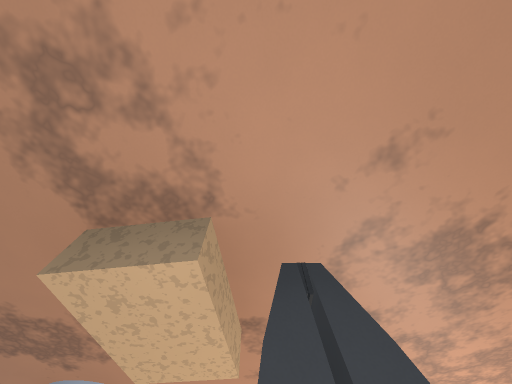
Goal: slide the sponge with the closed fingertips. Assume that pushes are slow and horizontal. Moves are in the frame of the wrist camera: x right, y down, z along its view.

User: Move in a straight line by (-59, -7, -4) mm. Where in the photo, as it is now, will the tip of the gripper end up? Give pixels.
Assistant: (166, 258)

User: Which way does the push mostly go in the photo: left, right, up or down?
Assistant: left

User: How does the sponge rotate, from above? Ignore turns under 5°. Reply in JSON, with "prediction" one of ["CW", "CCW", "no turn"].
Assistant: {"prediction": "CCW"}

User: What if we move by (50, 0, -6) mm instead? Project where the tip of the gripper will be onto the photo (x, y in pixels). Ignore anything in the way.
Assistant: (418, 274)

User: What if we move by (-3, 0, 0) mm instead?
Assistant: (293, 270)
